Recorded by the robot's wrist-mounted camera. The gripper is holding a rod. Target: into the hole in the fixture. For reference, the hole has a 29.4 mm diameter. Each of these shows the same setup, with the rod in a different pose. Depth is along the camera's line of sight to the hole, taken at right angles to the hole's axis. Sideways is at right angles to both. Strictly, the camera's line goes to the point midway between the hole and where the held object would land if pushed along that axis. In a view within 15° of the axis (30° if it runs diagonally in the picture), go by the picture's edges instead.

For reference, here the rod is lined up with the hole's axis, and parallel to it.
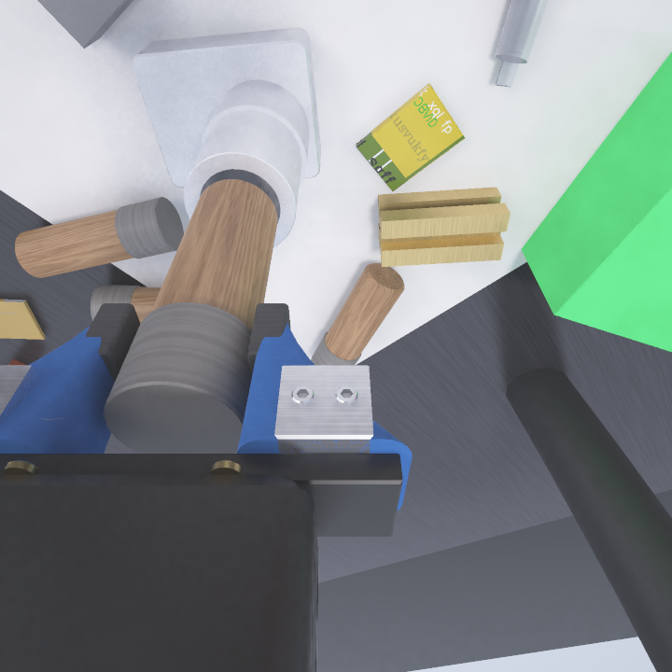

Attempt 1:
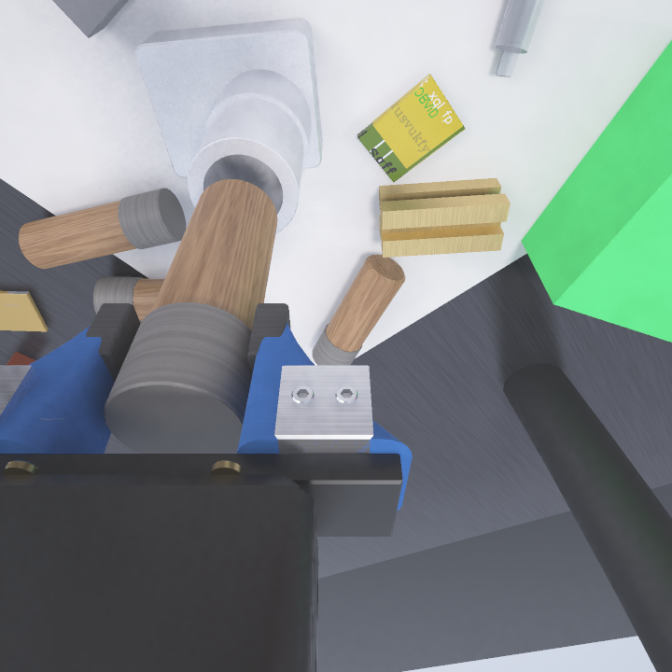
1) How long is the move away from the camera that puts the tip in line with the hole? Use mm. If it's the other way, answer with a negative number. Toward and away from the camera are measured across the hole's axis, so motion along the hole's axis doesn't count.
-2.8

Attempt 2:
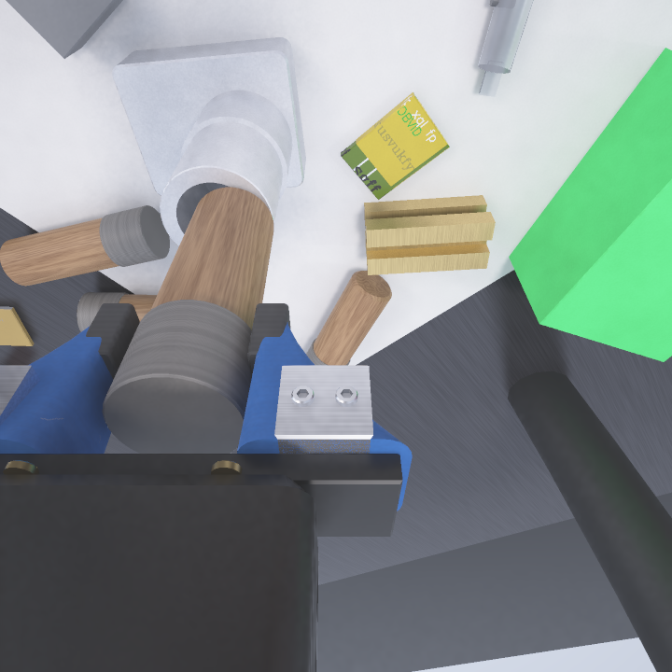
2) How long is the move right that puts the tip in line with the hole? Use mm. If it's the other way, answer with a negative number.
-6.2
